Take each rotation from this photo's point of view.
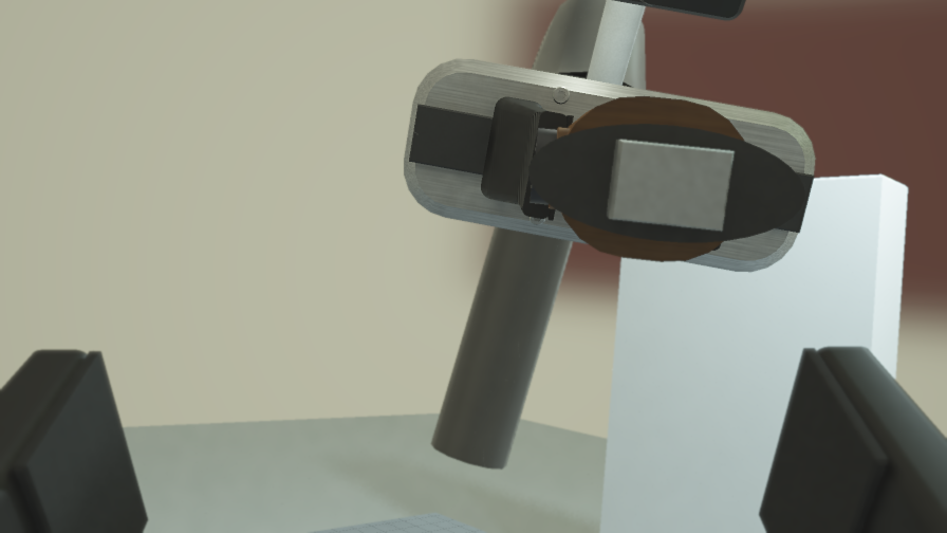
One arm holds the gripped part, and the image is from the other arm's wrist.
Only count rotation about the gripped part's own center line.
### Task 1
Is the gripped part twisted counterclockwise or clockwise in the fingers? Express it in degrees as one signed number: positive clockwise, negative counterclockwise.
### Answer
-4.3
